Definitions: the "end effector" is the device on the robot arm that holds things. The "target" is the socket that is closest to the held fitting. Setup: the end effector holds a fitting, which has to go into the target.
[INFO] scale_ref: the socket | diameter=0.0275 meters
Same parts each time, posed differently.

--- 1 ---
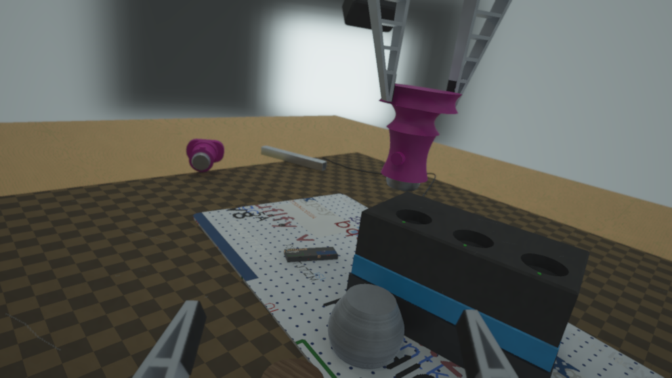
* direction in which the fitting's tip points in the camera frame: [-0.12, 0.94, 0.33]

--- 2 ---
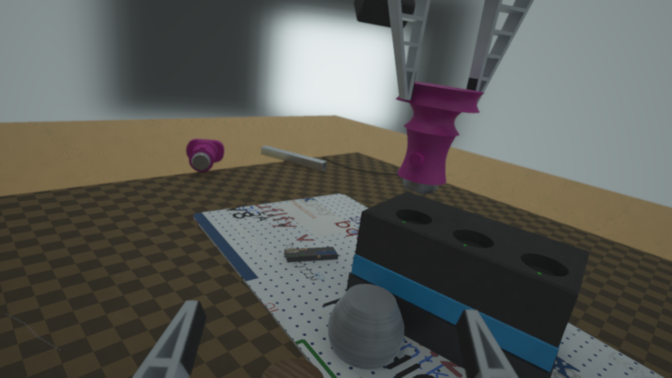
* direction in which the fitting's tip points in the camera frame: [-0.12, 0.94, 0.33]

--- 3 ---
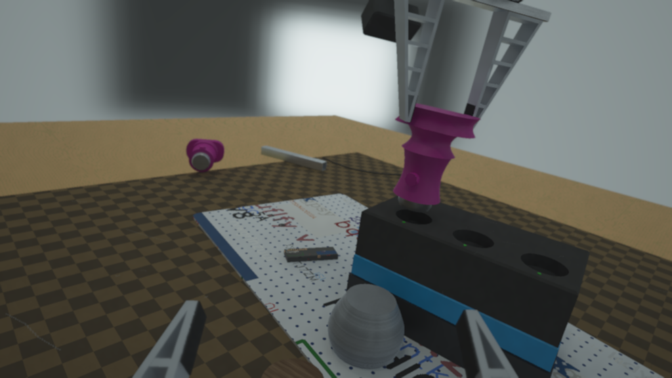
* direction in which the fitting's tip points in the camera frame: [-0.18, 0.93, 0.31]
